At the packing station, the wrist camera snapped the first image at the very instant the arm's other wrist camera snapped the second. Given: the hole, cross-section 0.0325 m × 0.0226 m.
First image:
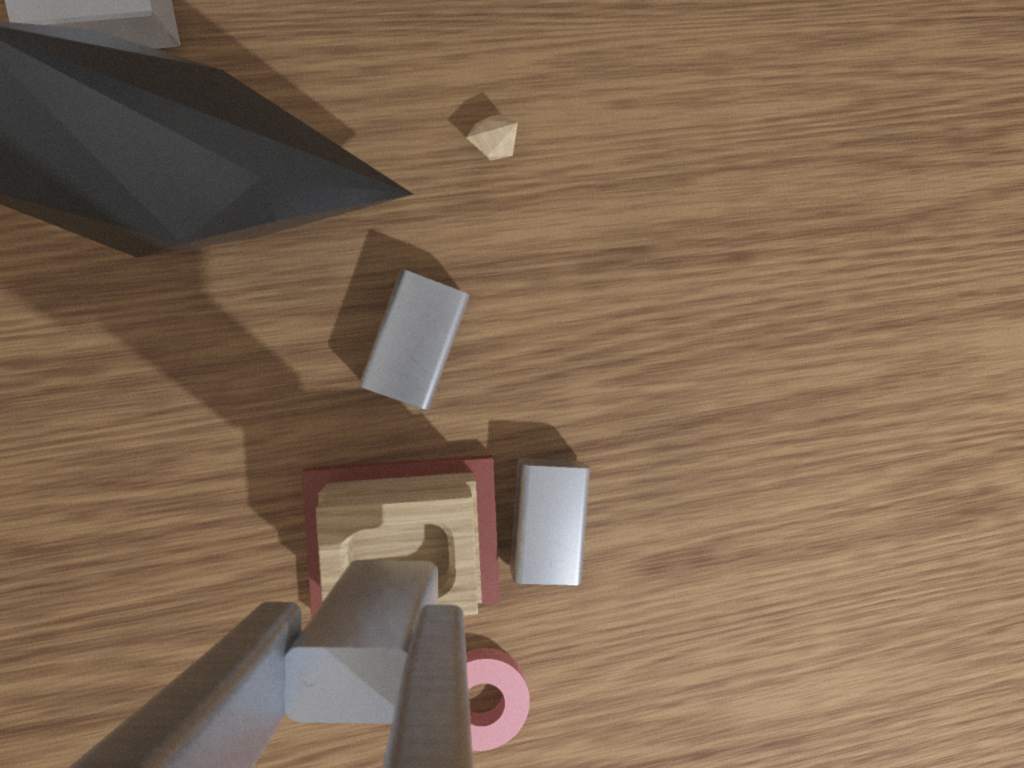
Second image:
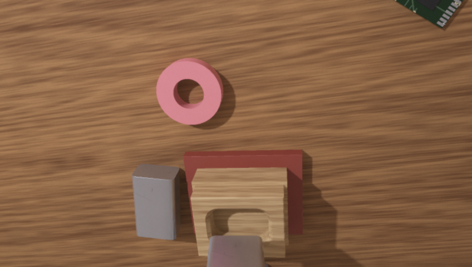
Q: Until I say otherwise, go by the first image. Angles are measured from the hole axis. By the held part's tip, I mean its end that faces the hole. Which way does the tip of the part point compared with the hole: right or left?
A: Right

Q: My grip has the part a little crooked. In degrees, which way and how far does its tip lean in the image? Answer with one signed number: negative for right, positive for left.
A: -6°

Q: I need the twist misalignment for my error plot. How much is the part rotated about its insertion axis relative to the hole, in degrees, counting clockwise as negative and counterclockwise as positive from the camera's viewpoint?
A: -4°

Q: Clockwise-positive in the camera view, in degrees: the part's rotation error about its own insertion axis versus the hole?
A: 4°

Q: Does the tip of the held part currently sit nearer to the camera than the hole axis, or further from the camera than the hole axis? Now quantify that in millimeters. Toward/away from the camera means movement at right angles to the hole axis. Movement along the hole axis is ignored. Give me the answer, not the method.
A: further, 1.0 mm

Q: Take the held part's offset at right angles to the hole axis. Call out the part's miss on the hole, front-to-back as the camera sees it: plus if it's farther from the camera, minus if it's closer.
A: +1.0 mm

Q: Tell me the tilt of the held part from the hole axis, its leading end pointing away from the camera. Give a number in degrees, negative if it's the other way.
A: -4

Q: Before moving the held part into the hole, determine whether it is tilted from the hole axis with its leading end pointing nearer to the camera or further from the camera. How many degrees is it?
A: nearer, 4 deg

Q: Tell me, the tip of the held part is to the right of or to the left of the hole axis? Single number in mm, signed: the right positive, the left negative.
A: -0.1
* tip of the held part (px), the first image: (392,588)
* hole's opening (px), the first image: (398,562)
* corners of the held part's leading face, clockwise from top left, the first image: (346,559), (438,561), (437,616), (346,614)
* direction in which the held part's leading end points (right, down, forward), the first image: [-0.02, -0.08, 1.00]
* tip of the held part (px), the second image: (236,249)
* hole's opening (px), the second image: (238,228)
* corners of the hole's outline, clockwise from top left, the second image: (207,211), (267,211), (269,245), (211,244)
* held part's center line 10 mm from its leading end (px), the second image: (236,262)
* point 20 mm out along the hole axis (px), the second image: (234,253)
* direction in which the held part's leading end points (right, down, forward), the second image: [0.00, -0.36, 0.93]
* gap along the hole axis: 17.6 mm
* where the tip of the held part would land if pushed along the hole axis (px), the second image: (239,227)
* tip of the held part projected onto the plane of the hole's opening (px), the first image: (397,565)
